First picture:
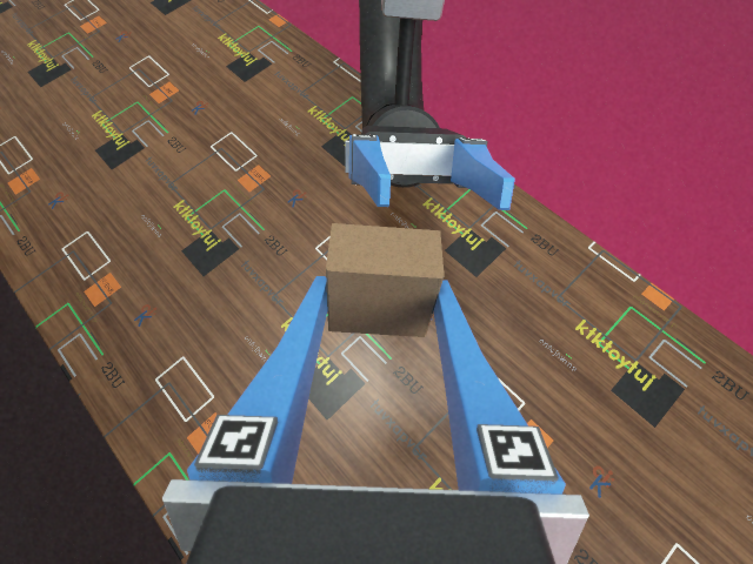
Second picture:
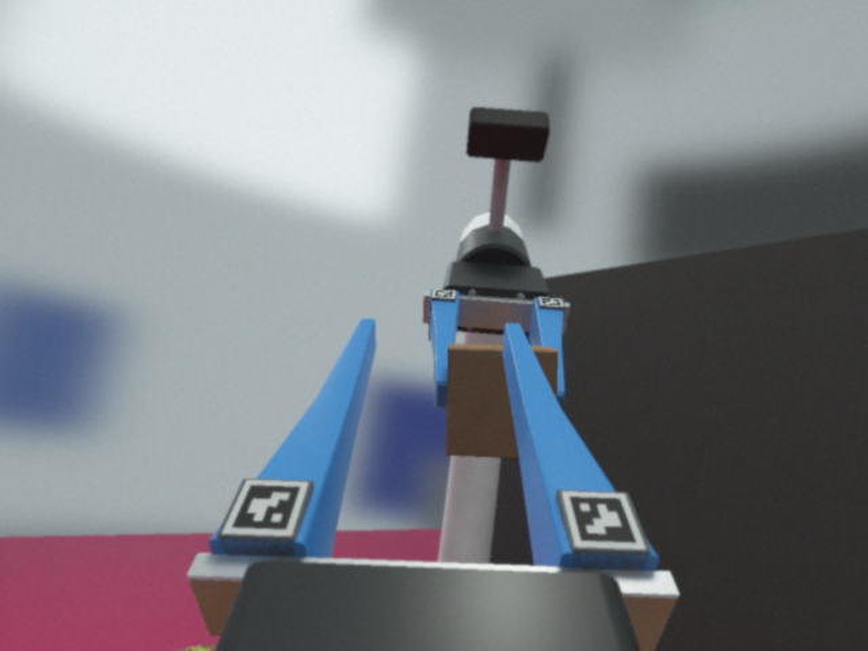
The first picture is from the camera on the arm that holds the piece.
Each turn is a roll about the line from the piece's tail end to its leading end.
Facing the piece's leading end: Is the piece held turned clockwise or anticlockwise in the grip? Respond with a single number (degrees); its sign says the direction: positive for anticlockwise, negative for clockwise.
3
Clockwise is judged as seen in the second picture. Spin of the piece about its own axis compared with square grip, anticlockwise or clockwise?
anticlockwise
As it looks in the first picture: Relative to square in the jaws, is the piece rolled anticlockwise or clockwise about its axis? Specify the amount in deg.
clockwise, 3°
